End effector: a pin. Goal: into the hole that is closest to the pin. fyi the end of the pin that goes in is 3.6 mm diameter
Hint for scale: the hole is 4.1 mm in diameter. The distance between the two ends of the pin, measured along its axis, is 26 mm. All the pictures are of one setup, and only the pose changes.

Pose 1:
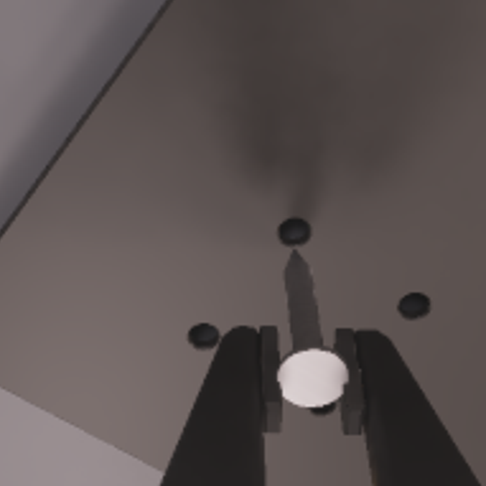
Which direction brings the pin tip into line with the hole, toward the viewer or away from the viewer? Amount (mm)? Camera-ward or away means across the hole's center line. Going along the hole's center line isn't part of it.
Toward, 2.4 mm

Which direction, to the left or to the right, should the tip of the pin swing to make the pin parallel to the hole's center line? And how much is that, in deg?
0 deg

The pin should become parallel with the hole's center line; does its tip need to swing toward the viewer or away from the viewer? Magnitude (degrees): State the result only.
0 deg

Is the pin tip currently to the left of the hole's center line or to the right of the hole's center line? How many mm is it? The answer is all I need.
Left, 0.3 mm

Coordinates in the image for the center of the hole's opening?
(294, 232)

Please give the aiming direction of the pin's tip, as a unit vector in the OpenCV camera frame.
[0.00, -0.50, 0.87]

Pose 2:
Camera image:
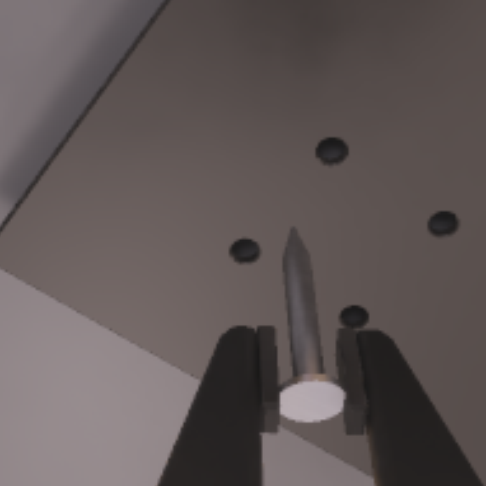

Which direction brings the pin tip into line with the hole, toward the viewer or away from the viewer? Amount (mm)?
Toward, 1.0 mm

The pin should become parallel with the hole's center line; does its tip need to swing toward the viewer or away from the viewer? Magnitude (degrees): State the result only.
Away, 15 deg

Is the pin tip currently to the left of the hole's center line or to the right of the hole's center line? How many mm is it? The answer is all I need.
Left, 6.3 mm

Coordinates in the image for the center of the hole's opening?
(331, 151)

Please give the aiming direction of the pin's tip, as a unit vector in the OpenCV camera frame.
[-0.02, -0.72, 0.69]

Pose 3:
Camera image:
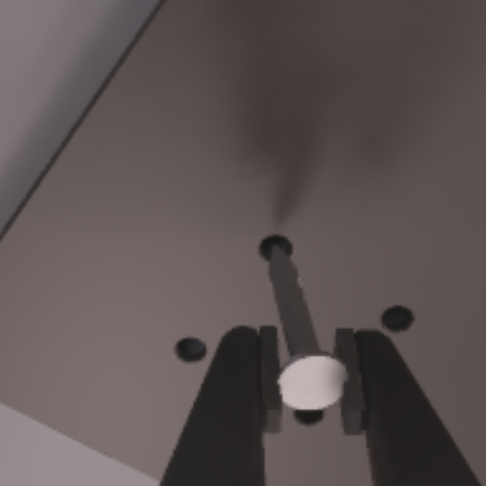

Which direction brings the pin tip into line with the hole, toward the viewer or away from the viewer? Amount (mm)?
Away, 1.8 mm

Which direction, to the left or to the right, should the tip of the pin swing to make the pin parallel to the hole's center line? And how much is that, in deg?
Right, 7 deg

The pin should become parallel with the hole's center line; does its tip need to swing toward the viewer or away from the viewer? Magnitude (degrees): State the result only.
Away, 3 deg

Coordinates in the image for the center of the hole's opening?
(275, 249)

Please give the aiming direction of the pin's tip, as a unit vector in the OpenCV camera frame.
[-0.10, -0.55, 0.83]

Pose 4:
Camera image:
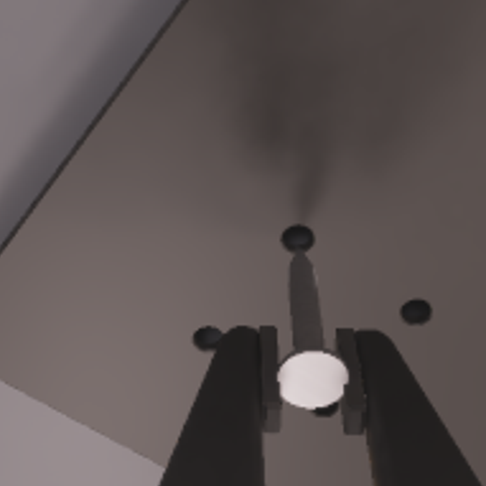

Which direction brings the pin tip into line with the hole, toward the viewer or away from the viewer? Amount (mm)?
0.0 mm

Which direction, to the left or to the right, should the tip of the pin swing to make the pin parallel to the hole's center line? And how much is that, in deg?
0 deg

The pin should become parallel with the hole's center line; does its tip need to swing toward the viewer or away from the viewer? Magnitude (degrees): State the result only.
0 deg

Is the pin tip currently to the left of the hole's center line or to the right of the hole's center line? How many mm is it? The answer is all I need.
0.0 mm

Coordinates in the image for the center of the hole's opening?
(297, 239)

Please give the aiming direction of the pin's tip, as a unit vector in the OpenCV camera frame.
[0.02, -0.52, 0.86]
